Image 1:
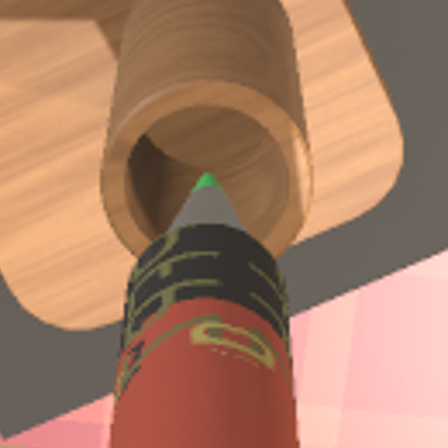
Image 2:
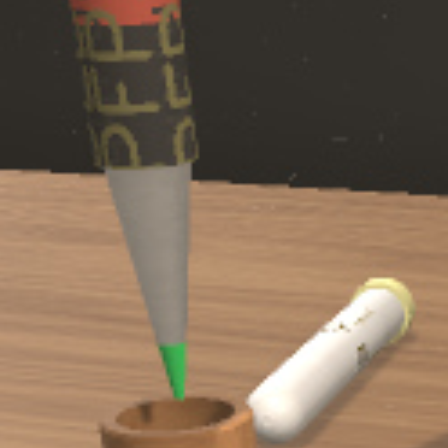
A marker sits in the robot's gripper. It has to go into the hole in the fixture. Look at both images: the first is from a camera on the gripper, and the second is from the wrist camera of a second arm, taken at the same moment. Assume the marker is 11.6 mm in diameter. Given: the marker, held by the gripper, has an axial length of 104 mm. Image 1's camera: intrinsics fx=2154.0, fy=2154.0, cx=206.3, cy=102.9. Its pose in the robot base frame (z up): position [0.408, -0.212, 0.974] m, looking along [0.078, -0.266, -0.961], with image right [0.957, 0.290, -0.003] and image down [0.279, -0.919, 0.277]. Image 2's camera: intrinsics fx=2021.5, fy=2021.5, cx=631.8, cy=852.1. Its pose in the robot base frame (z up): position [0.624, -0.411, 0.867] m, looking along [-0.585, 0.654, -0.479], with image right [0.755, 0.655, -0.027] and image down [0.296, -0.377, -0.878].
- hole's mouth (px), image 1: [206, 184]
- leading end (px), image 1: [208, 179]
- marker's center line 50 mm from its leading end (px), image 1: [204, 429]
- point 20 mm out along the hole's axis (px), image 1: [206, 266]
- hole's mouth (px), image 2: [176, 414]
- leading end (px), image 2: [179, 398]
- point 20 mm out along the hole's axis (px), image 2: [152, 244]
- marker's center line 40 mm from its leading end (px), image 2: [130, 43]
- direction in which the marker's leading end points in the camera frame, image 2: [0.03, 0.88, 0.48]
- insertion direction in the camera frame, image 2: [0.03, 0.88, 0.48]
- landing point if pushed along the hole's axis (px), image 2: [181, 412]
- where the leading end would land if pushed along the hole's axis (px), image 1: [208, 173]

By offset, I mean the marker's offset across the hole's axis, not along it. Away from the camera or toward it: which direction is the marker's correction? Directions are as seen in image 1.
Away from the camera.

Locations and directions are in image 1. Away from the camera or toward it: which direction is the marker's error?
Toward the camera.

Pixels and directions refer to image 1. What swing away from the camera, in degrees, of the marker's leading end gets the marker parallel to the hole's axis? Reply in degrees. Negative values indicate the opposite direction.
0.0
